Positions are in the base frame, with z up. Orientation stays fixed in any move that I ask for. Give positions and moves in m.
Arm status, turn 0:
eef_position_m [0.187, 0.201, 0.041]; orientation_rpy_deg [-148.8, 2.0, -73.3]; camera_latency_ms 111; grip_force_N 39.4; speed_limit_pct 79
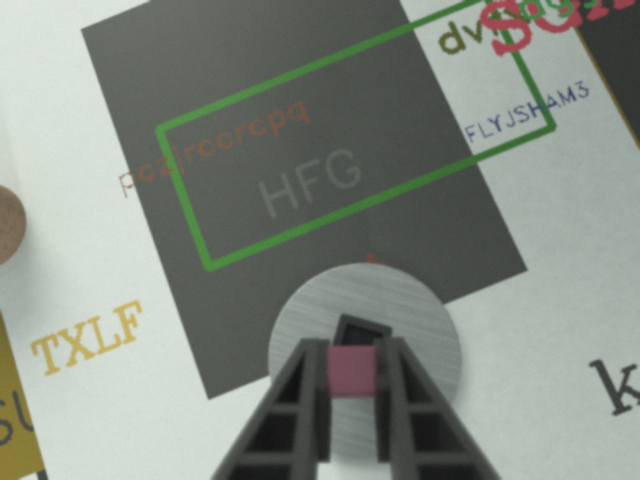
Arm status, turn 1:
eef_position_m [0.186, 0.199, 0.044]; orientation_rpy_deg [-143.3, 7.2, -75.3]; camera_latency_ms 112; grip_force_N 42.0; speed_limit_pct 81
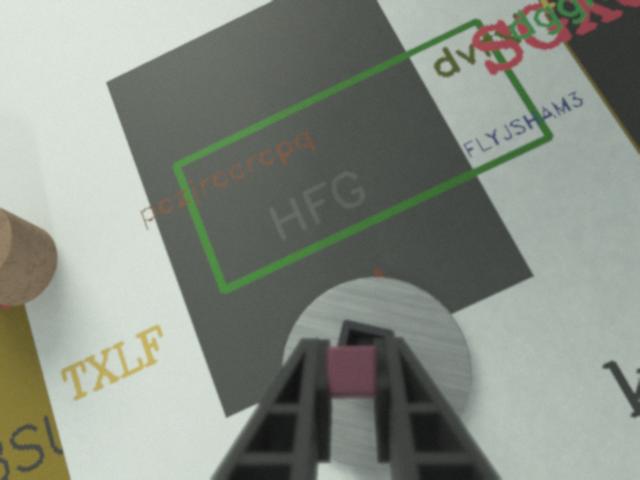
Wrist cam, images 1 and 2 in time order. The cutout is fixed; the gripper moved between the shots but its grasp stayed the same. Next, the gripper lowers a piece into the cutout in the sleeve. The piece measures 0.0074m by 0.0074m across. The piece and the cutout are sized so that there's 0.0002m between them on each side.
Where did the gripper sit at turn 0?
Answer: [0.187, 0.201, 0.041]
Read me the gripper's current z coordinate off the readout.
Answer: 0.044 m
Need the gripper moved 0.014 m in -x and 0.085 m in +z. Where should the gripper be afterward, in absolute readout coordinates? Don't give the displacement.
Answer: [0.172, 0.199, 0.129]
